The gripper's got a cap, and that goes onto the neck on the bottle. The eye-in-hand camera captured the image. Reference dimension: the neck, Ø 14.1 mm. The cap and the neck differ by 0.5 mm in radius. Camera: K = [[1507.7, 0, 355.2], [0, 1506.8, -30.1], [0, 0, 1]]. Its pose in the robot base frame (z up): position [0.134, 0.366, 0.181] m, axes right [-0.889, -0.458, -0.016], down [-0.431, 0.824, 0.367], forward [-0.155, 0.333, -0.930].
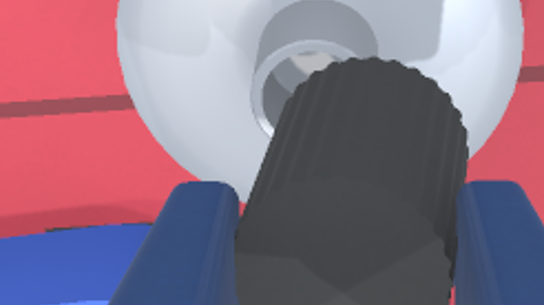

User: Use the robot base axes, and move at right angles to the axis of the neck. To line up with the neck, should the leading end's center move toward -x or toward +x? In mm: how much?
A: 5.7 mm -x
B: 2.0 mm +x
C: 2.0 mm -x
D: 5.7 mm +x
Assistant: D
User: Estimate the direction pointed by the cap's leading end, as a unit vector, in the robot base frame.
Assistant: [-0.10, -0.05, -0.99]
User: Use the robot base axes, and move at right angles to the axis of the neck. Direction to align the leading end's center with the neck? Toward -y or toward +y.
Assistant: +y
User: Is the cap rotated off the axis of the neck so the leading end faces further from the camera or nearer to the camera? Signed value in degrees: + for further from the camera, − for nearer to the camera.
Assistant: 0
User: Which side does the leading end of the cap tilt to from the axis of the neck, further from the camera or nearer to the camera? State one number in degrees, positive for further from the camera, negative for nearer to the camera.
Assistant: 0
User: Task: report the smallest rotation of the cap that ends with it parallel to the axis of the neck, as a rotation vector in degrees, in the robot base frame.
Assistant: [3, -6, 0]
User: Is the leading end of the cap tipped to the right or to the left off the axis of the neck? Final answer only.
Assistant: right
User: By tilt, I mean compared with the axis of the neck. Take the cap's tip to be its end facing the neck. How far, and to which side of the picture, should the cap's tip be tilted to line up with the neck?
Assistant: 6° to the left
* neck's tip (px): (314, 99)
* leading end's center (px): (372, 144)
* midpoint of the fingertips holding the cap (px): (347, 241)
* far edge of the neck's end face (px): (311, 156)
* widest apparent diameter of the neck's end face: 128 px
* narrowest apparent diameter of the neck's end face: 115 px
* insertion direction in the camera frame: [0.02, -0.37, 0.93]
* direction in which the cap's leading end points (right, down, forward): [0.13, -0.36, 0.92]
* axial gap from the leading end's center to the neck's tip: 10.5 mm
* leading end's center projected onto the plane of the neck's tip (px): (372, 98)
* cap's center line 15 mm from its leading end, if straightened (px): (371, 220)
